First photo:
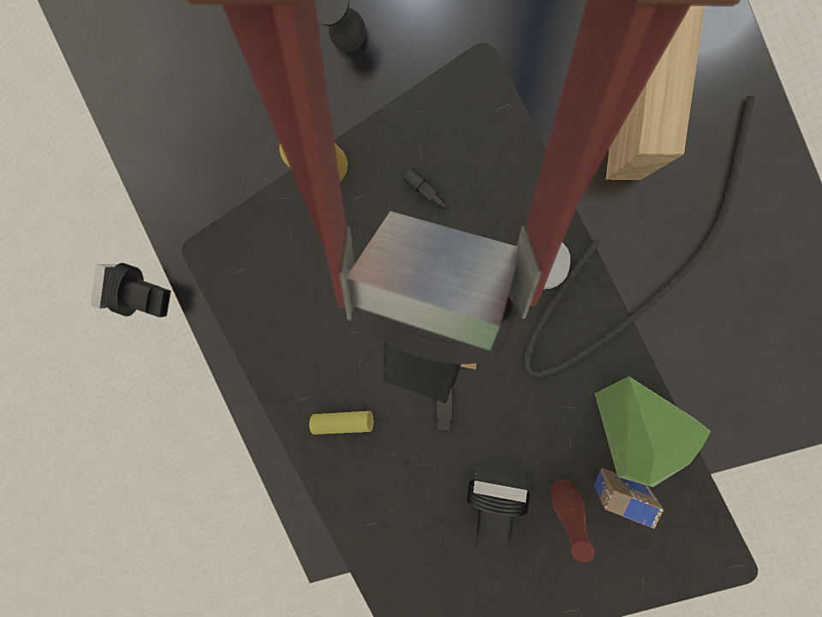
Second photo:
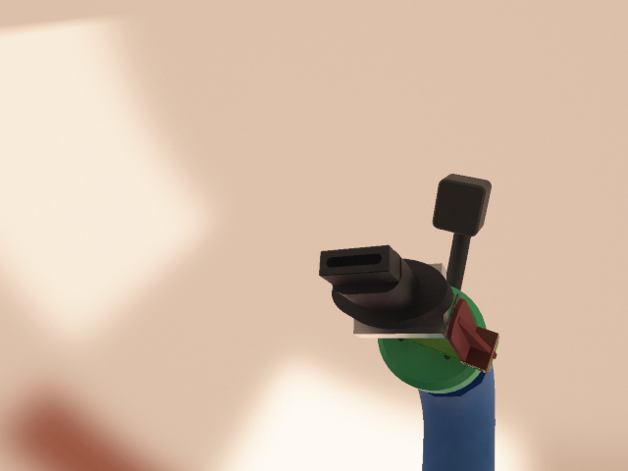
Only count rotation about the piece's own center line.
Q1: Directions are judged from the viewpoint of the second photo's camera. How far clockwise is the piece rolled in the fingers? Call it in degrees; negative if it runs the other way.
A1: -21

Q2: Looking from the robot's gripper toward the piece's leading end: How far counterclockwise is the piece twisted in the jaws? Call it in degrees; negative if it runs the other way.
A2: -21

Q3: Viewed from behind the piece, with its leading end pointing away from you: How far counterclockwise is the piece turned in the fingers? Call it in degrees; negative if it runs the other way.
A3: -21

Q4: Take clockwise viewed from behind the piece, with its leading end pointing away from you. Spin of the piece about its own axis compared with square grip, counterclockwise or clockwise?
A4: Clockwise
